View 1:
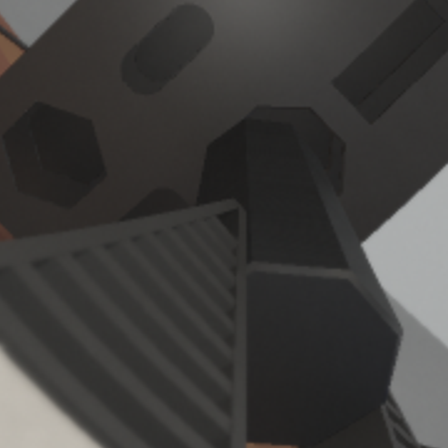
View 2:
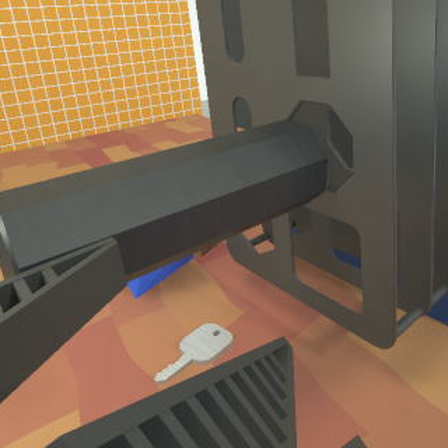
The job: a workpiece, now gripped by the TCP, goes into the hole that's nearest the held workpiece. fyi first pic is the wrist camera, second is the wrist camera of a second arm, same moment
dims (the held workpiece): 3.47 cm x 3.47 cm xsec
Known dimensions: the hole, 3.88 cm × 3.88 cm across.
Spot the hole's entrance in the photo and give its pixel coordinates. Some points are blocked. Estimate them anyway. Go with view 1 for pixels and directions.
(281, 167)
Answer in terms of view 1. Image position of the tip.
(260, 173)
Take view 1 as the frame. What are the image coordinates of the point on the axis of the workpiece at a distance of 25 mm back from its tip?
(263, 198)
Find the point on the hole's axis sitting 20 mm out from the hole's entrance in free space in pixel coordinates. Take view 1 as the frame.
(285, 187)
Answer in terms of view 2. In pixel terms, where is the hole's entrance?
(316, 148)
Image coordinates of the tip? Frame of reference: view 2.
(299, 160)
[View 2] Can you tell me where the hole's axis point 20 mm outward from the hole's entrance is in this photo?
(282, 160)
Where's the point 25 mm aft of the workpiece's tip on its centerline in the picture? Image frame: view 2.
(252, 176)
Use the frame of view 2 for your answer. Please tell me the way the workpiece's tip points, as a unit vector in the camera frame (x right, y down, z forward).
[0.73, -0.22, 0.65]
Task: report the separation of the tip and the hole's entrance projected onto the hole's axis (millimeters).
6.4
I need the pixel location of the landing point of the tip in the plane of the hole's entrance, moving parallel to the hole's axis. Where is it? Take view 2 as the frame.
(309, 156)
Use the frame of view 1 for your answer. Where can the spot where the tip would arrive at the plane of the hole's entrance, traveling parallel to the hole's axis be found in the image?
(259, 167)
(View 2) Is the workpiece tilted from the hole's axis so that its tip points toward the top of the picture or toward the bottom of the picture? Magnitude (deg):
1.2° down
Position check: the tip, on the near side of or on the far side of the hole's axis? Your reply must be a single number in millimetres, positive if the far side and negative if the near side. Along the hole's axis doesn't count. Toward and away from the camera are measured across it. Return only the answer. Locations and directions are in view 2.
6.5
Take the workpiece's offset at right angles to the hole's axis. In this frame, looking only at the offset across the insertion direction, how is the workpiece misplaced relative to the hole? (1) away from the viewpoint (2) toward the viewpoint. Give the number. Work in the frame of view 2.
1
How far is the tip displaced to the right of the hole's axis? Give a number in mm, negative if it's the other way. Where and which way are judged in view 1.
-6.9
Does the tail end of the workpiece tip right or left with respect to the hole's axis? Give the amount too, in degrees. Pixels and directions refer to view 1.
0.5° right
